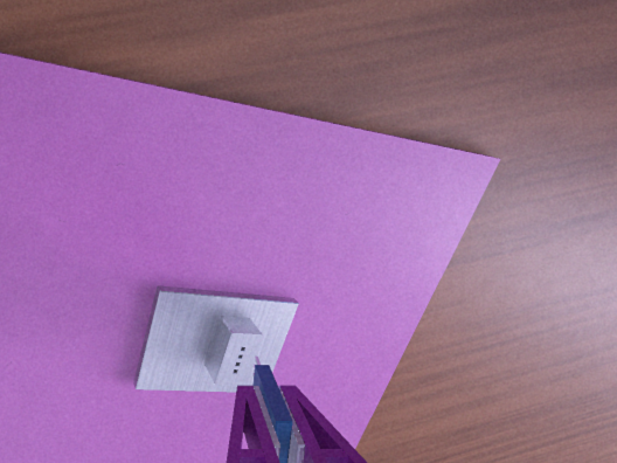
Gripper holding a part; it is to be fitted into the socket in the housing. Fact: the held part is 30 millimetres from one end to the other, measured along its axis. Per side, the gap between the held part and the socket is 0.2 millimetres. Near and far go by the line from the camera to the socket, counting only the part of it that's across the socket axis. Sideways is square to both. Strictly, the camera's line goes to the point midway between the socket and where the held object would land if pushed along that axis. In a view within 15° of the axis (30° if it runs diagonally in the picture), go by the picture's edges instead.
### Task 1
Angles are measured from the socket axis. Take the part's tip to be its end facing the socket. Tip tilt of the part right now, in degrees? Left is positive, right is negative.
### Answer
-8°
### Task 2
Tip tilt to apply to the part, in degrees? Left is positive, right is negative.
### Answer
+8°
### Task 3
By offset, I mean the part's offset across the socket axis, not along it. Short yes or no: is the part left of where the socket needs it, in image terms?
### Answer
No
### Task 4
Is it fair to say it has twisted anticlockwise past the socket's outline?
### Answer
Yes
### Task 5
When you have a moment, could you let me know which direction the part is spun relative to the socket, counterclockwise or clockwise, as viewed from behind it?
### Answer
Counterclockwise
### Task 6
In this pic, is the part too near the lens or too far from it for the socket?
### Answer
Too near
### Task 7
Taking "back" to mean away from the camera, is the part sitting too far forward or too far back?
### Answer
too far forward
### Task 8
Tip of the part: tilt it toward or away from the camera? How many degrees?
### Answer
Toward, 13°
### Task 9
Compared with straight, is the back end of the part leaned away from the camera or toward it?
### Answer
Toward the camera
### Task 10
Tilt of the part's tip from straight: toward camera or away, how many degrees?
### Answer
Away, 13°
